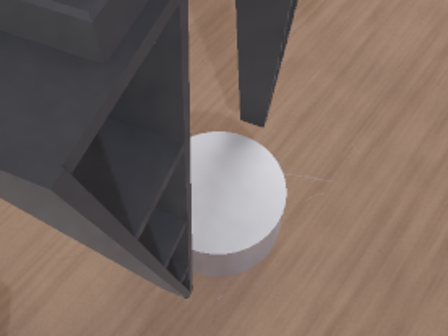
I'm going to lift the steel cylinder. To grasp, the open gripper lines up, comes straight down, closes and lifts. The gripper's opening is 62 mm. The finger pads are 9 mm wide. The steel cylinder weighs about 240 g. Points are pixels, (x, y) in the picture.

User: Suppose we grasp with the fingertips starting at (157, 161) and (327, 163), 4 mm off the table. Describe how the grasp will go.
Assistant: A finger catches its edge, and pushes it aside.
